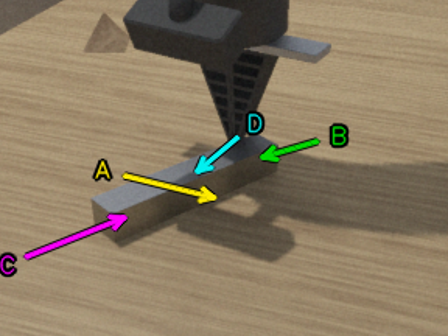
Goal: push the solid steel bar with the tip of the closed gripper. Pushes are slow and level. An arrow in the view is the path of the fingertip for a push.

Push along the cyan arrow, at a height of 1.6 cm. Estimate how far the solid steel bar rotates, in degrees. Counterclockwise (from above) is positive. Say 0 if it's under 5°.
-14
